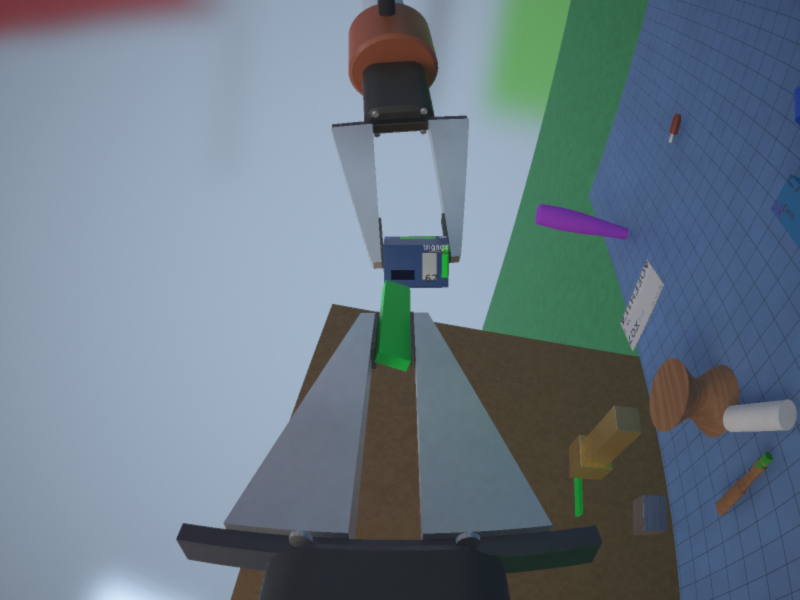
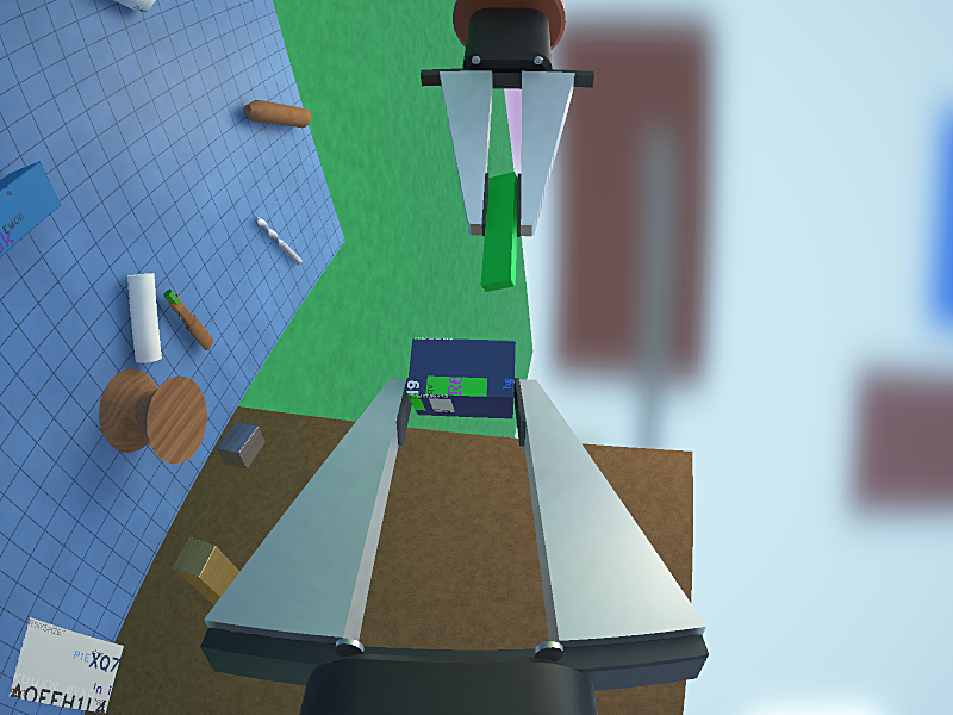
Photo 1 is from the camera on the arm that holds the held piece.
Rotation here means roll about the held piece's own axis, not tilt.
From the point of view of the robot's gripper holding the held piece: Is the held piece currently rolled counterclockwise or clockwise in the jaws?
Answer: Clockwise
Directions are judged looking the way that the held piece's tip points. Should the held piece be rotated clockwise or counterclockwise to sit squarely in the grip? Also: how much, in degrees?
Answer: 20° counterclockwise
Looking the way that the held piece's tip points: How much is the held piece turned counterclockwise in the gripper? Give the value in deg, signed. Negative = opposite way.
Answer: -20
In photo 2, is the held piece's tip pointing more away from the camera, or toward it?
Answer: Toward
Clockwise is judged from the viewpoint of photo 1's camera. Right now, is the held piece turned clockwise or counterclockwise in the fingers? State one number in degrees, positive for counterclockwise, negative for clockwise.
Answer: -20
